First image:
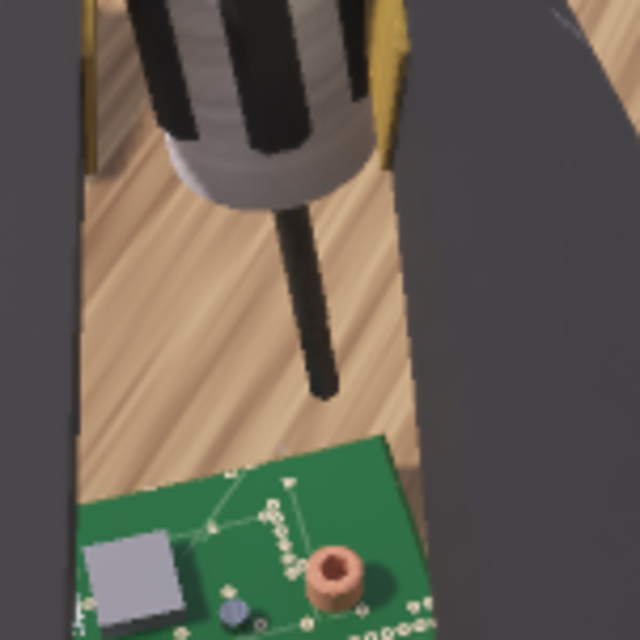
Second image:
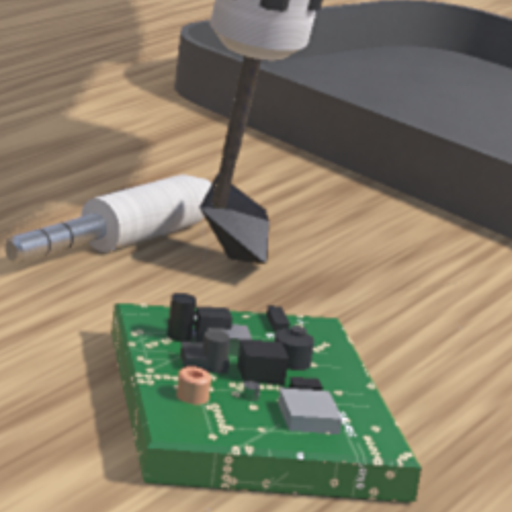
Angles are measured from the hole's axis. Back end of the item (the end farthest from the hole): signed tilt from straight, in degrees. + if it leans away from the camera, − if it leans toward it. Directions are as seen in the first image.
3°

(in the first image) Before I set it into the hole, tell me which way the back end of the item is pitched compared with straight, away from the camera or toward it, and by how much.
Away from the camera by 3°

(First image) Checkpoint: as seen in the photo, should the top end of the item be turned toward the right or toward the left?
right

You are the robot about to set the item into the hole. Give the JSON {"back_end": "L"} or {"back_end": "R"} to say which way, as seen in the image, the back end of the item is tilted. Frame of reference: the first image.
{"back_end": "L"}

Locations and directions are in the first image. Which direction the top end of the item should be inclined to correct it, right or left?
It should be inclined to the right.
